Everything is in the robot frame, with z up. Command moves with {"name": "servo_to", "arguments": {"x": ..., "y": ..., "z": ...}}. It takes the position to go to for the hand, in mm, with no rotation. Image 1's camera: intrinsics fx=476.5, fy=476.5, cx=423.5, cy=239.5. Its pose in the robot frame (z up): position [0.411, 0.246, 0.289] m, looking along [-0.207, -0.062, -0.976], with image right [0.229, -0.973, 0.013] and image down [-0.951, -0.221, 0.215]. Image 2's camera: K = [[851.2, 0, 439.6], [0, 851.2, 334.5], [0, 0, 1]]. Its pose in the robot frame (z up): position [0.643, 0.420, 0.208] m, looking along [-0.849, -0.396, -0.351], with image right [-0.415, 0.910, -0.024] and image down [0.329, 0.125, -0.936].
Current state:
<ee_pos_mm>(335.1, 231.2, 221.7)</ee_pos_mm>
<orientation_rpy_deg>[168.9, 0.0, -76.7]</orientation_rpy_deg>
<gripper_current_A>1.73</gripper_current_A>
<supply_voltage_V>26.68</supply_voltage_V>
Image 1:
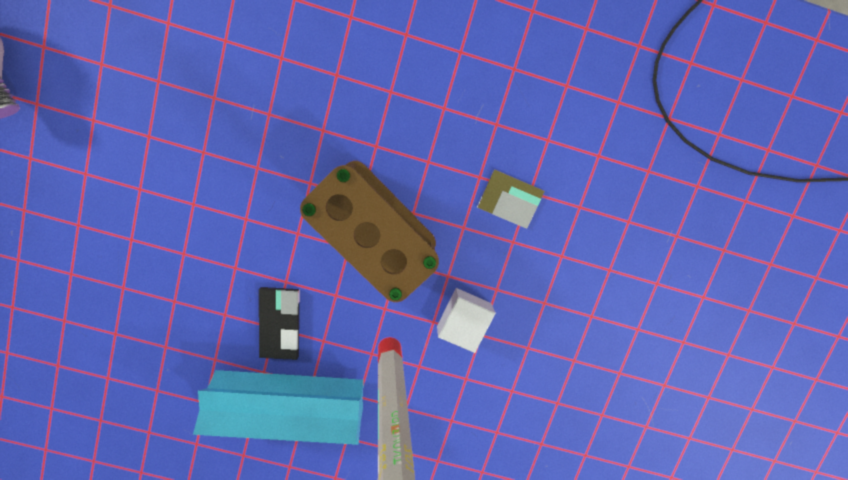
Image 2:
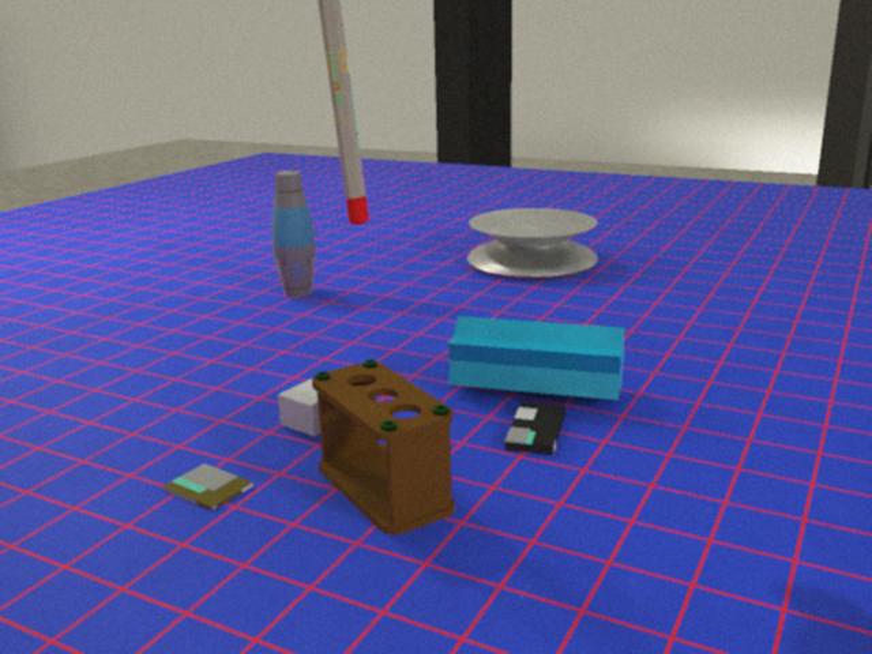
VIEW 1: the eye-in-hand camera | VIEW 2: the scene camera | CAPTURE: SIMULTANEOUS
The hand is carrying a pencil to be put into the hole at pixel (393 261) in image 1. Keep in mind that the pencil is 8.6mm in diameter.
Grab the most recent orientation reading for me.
[168.9, 0.0, -76.7]

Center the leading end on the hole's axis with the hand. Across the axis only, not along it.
{"name": "servo_to", "arguments": {"x": 349.0, "y": 235.9, "z": 221.7}}

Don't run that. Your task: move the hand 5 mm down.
{"name": "servo_to", "arguments": {"x": 335.1, "y": 231.2, "z": 216.7}}
